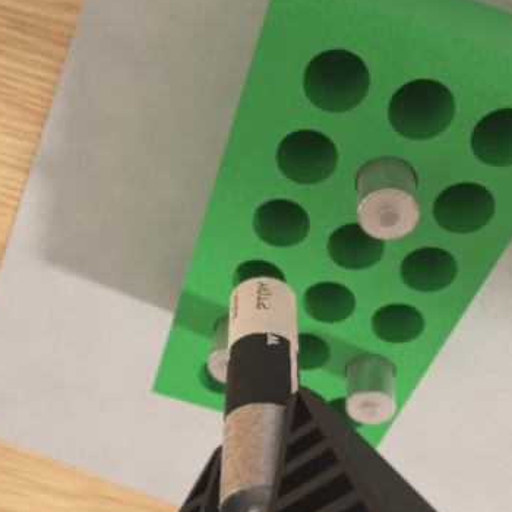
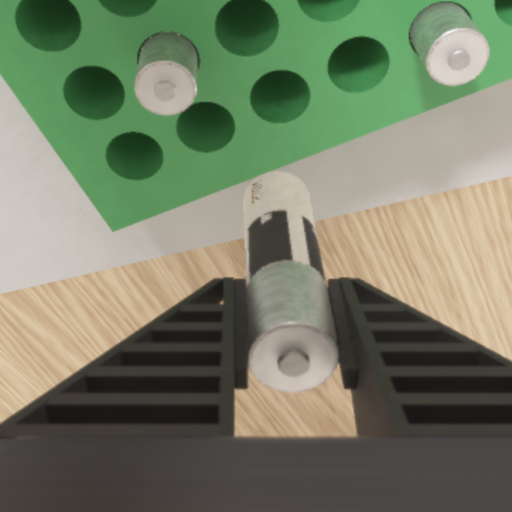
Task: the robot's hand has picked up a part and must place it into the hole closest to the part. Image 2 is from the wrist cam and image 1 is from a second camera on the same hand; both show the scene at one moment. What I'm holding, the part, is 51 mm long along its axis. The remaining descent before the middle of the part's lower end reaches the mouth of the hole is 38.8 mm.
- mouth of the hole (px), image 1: (281,223)
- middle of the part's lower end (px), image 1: (263,300)
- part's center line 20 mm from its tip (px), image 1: (263,370)
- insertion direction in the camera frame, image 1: [0.11, -0.58, 0.81]
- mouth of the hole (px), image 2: (280,97)
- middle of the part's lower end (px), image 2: (276,199)
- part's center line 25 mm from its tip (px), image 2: (283,266)
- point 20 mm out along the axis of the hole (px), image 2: (286,137)
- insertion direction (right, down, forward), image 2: [-0.03, -0.57, 0.82]
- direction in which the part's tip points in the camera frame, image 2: [0.00, -0.46, 0.89]
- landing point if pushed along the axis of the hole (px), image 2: (265,111)
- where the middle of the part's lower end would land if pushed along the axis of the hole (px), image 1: (279,206)
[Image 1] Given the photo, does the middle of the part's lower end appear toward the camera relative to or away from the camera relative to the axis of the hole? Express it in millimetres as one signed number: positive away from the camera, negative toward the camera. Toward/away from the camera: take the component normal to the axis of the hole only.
-5.4
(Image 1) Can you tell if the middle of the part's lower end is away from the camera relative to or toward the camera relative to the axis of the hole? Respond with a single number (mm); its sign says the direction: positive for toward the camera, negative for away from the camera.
+5.4
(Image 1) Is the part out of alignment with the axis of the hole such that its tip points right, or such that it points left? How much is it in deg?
left, 7°
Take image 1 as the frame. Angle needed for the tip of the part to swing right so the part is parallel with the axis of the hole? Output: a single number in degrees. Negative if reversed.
+7
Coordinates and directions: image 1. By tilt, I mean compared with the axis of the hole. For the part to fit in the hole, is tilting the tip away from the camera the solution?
Yes
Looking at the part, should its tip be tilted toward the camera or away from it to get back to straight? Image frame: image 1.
away
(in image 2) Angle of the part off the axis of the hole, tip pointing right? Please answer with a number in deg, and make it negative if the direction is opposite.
0
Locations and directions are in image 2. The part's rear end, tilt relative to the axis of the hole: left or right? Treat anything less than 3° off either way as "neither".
neither
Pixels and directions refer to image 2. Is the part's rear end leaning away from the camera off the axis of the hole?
no
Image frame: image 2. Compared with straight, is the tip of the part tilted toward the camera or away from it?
The tip is tilted 7° away from the camera.
